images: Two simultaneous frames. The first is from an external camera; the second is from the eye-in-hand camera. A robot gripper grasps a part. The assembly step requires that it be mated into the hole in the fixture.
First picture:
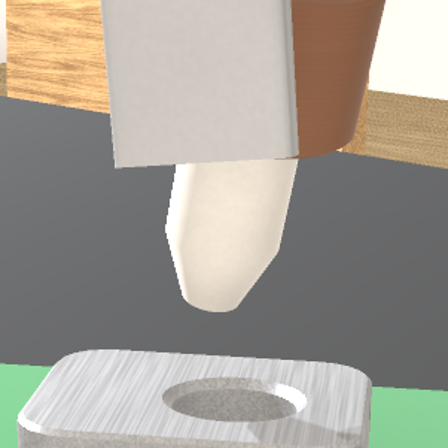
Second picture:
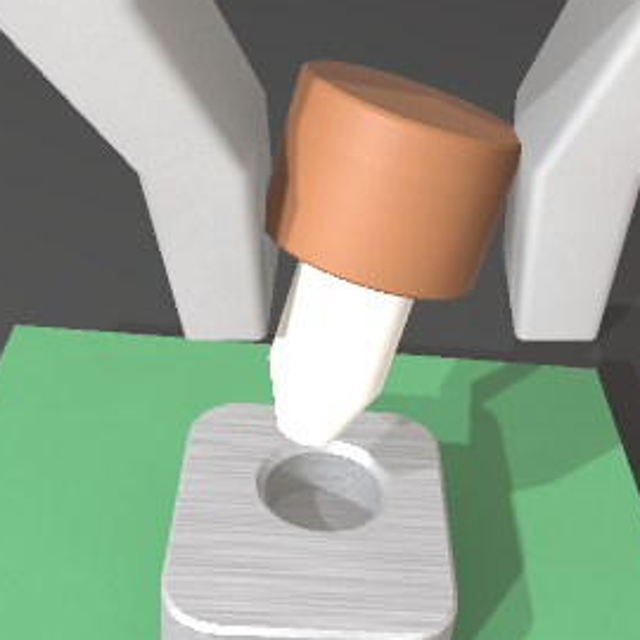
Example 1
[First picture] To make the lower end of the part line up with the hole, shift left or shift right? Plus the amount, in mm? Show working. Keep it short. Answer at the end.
Leading end at [210, 297], hole at [234, 398]
Gap along the axis ≈ 12.3 mm
Pushed straight in, it lands at [208, 389]
Its miss has a component of 26.6 px left
Scale that way ≈ 7.7 px/mm
Offset = 26.6 / 7.7 = 3.5 mm
So: Right, 3.5 mm

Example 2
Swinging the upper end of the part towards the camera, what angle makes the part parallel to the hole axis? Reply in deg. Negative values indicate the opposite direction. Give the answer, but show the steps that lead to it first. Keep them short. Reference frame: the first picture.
If it were straight, the part would be seen about 75° from end-on
It's seen about 63° from end-on
Its upper end leans 75 - 63 = 12° towards the camera, so its leading end points away from the camera
So: -12

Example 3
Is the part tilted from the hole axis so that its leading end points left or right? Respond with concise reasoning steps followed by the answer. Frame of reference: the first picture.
Leading end at [210, 297]
10 mm back along its center line: [224, 227]
If it were straight, that would be at [212, 220]
The difference has a component of 11.8 px right
At about 7.93 px/mm, that's 11.8 / 7.93 = 1.5 mm
Its upper end leans asin(1.5 / 10) = 9° that way, so its leading end points left
So: Left

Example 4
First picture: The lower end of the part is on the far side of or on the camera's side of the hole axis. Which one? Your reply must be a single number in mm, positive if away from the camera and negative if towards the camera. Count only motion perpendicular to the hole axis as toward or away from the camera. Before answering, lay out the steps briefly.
The first picture: leading end at [210, 297], hole at [234, 398]
The second picture: leading end at [306, 430], hole at [324, 483]
Let g be the gap along the axis, d the offset away from the first picture's camera, and s the offset to the right in the first picture
s ≈ -3.5 mm
In the first picture it looks 12.8 mm out along the axis: 0.95 g + 0.31 d = 12.8
In the second picture it looks -3.0 mm across the axis (right is positive): -0.99 d - 0.17 s = -3.0
Solving: g = 12.3 mm, d = 3.6 mm
So: +3.6
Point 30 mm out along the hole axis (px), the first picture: [242, 166]
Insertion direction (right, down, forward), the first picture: [-0.02, 0.95, 0.32]
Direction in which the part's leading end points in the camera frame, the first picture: [-0.17, 0.83, 0.53]
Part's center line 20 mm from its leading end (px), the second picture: [353, 290]
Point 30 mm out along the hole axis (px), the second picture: [345, 299]
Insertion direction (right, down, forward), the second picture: [-0.12, 0.81, 0.57]
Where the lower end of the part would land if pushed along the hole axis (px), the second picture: [299, 501]
